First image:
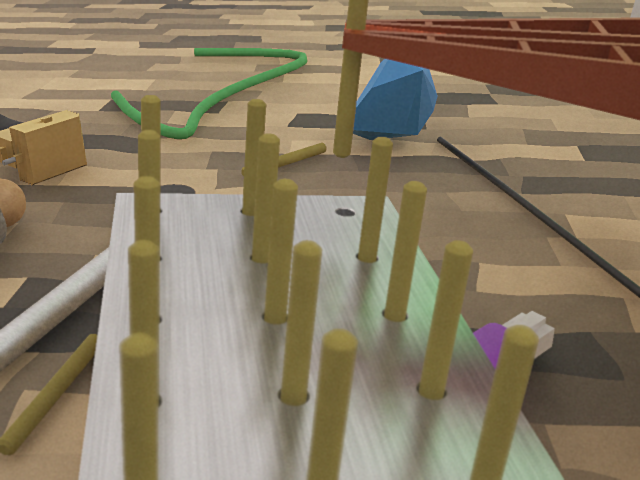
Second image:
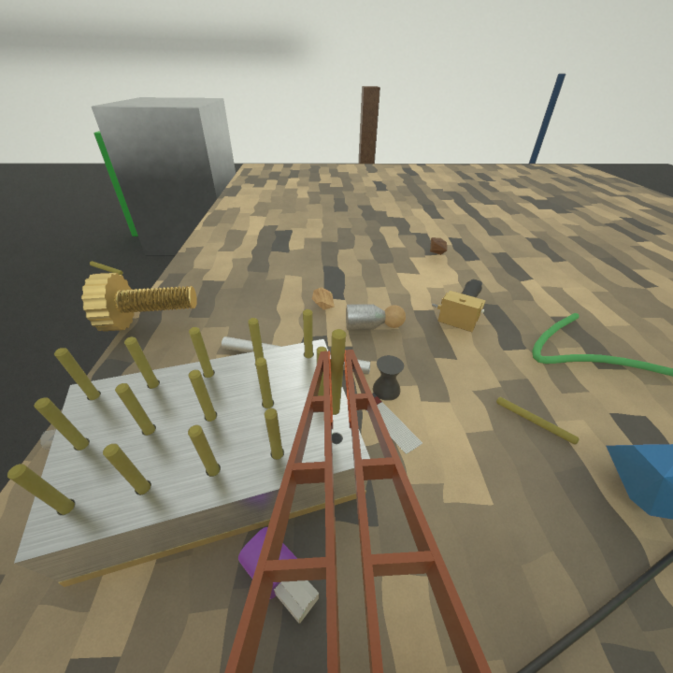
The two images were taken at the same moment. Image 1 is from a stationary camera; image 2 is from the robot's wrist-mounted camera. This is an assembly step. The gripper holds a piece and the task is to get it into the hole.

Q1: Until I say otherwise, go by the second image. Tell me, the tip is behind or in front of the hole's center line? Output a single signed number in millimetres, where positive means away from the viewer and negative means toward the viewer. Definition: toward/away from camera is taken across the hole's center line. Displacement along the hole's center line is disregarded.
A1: 2.9
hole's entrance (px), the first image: (345, 212)
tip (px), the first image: (341, 155)
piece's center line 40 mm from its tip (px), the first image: (356, 17)
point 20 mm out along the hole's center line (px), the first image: (352, 150)
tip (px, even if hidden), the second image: (334, 411)
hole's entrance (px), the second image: (336, 438)
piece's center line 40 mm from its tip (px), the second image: (337, 351)
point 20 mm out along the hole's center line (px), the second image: (338, 415)
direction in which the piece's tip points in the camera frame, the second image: [-0.04, 0.72, 0.69]
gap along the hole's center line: 18.6 mm
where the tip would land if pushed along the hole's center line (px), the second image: (332, 432)
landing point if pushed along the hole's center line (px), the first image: (335, 213)
